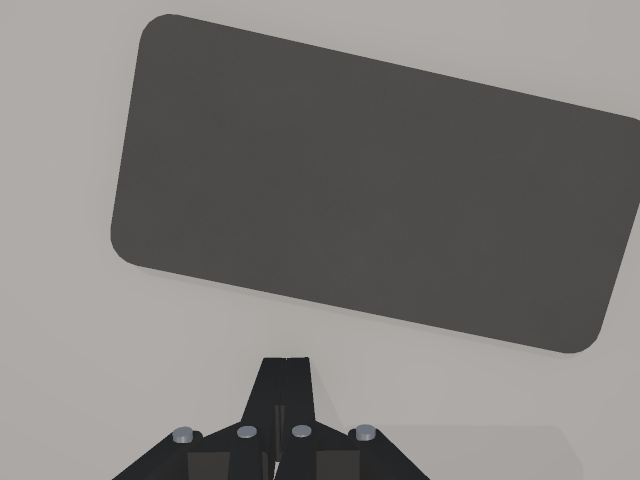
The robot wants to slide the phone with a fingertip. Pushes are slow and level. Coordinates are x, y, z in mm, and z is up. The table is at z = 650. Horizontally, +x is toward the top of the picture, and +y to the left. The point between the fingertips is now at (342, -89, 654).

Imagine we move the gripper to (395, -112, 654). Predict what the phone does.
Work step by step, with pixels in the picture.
The push goes from (286, 381) to (358, 224).
In the picture, it goes mostly up.
The center of mass is at (378, 191).
The push's line passes through the center of mass.
Pushing up, through the center of mass, slides it with almost no turn.
Answer: It slides along with almost no turn.

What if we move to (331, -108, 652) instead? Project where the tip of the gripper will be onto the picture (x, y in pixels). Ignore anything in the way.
(344, 409)
